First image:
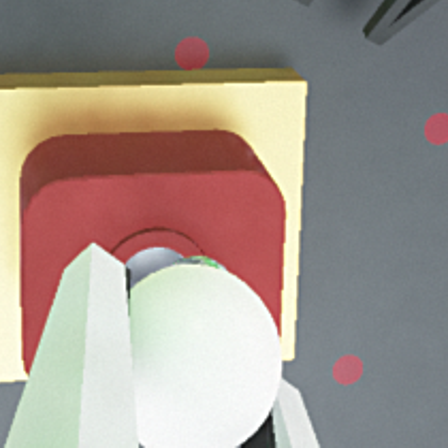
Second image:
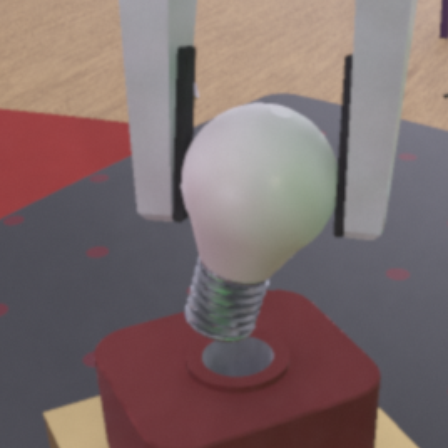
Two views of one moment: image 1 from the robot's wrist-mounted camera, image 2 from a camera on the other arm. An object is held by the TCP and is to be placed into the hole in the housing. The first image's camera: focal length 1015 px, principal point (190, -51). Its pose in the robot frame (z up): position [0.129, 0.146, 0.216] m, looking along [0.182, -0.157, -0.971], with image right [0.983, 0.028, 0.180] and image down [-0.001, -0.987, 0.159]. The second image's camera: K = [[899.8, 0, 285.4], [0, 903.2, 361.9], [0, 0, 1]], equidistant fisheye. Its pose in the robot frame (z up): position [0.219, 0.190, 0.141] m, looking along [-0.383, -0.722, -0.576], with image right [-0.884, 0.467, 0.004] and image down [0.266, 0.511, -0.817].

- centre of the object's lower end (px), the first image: (197, 292)
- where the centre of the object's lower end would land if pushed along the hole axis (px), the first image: (185, 260)
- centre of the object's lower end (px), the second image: (218, 321)
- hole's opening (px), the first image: (155, 283)
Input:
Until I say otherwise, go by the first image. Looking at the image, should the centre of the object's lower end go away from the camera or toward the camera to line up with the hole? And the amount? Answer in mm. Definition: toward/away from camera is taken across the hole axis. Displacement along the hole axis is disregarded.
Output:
away, 2.2 mm
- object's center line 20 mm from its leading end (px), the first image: (193, 333)
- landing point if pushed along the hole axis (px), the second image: (221, 374)
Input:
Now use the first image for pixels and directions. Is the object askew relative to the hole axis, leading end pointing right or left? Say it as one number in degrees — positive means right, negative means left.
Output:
9
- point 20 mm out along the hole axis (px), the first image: (172, 339)
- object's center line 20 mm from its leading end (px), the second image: (245, 232)
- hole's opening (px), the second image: (237, 355)
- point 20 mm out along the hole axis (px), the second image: (235, 269)
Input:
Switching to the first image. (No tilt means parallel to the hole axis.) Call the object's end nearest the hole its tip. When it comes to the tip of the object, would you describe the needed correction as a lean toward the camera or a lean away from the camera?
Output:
Toward
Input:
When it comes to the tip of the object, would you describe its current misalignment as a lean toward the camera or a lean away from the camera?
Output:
Away
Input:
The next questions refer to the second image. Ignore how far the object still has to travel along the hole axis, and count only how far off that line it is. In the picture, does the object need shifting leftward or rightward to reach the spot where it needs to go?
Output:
It needs shifting rightward.
